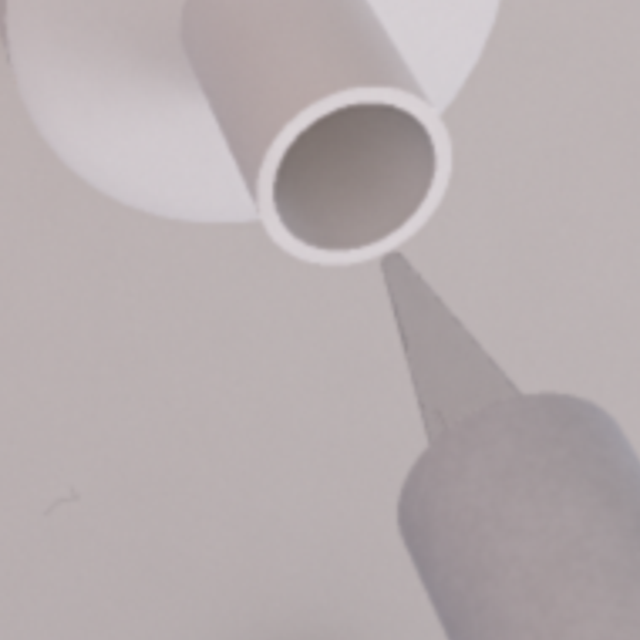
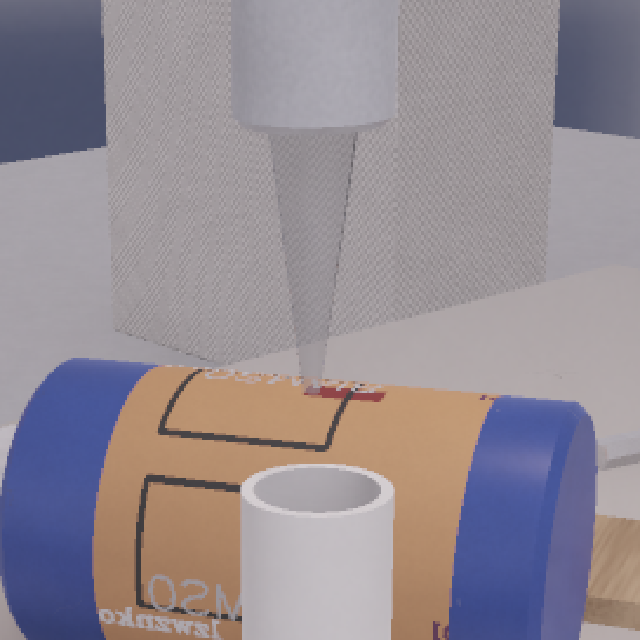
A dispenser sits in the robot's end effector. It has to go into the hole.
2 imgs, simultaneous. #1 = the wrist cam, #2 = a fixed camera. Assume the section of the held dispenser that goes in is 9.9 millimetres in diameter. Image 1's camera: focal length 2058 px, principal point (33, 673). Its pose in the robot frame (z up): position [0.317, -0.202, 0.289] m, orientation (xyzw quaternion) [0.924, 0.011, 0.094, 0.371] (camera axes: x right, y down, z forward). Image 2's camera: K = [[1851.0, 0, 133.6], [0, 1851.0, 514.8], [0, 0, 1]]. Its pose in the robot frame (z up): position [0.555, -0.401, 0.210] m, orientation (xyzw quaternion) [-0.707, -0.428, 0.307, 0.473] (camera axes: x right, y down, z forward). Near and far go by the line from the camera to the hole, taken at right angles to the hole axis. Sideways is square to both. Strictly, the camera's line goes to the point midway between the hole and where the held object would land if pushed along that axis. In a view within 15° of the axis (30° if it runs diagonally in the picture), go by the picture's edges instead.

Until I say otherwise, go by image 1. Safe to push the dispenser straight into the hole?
Yes. It's lined up and straight, so push it straight in.
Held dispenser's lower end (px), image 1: (392, 261)
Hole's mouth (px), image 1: (354, 178)
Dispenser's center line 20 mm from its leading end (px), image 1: (465, 399)
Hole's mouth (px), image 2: (317, 489)
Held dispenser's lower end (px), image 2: (311, 391)
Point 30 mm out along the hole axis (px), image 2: (318, 237)
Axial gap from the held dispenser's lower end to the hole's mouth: 12 mm
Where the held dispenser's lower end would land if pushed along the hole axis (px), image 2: (310, 490)
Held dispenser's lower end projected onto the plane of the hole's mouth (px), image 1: (353, 187)
